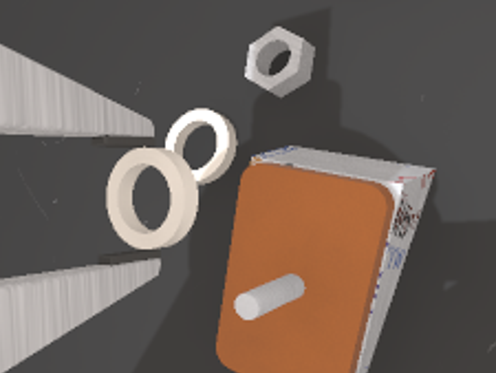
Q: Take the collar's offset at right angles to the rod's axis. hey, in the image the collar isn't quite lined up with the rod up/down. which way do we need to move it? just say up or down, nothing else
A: down

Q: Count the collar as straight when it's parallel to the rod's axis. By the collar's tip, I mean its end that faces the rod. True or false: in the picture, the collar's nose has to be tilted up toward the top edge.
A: True

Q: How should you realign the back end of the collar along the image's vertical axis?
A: Tilt it down

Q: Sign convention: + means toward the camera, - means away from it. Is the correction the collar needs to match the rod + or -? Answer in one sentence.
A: The correction is +.

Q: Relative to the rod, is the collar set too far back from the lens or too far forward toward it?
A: Too far back from the lens, 9.2 mm.

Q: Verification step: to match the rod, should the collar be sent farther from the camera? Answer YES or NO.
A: NO
